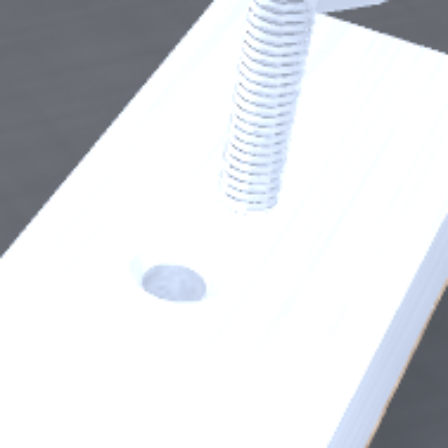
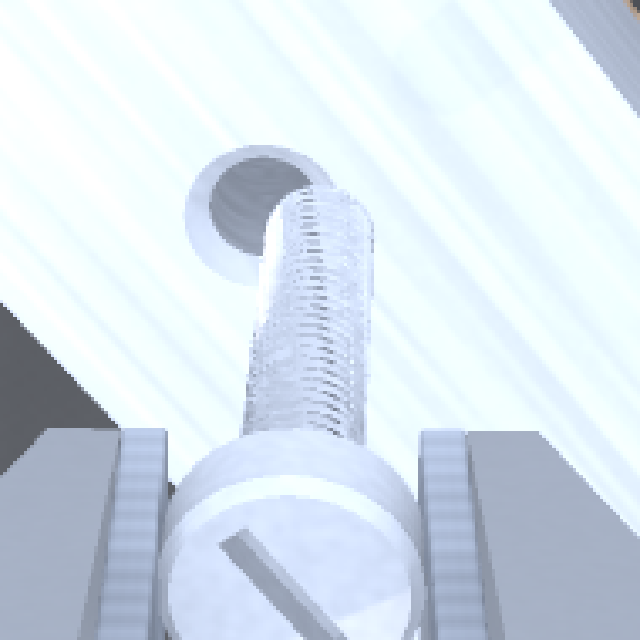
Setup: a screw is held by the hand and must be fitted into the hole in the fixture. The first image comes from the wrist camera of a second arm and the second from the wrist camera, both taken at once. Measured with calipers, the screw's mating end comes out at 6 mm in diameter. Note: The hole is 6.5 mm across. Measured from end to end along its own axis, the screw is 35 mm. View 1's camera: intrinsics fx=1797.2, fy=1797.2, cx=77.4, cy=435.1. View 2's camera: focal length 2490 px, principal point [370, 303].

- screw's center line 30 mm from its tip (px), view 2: [295, 533]
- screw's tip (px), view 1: [247, 198]
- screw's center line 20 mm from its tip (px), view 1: [283, 6]
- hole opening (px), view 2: [263, 217]
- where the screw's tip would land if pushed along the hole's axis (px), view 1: [228, 283]
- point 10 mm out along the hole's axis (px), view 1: [192, 189]
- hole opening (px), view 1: [176, 272]

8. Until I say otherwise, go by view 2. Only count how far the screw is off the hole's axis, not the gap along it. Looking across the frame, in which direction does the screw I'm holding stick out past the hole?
To the right.

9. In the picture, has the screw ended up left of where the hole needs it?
No
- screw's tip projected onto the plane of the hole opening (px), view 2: [319, 154]
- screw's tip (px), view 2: [320, 232]
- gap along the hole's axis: 1.03 cm
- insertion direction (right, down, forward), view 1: [-0.12, 0.72, 0.68]

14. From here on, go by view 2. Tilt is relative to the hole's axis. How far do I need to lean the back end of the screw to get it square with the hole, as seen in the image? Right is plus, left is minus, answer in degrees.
2°

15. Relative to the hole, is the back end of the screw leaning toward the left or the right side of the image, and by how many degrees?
Toward the left side, 2 degrees
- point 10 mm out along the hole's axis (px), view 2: [261, 295]

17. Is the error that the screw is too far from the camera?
No

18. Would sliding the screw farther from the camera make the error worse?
No

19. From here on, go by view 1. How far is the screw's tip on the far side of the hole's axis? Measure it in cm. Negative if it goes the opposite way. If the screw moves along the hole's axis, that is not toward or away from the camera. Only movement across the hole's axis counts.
0.00
